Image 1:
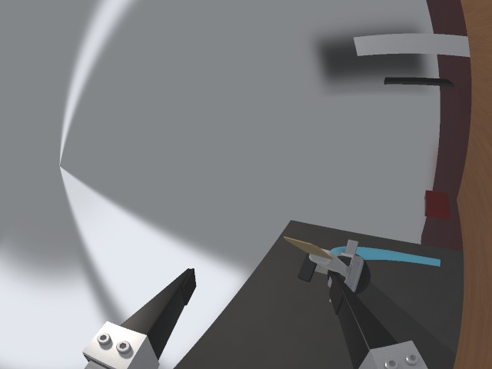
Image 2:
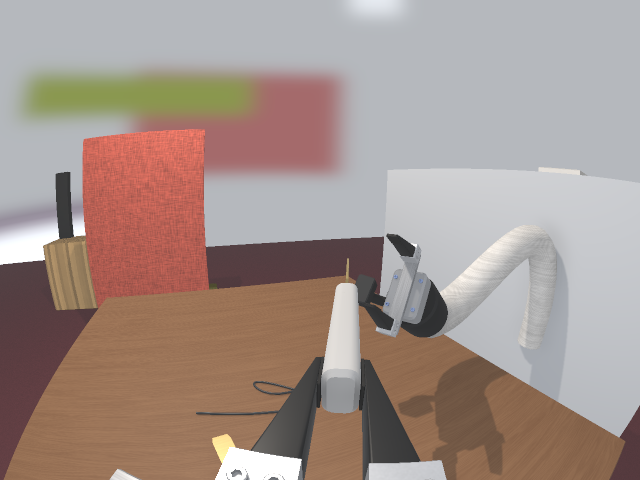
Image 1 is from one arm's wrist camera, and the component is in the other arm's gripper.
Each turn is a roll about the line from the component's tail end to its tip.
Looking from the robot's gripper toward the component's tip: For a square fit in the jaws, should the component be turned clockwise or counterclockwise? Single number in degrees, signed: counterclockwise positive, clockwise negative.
-1
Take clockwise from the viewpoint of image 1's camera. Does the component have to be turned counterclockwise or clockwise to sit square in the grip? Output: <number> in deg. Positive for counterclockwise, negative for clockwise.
1
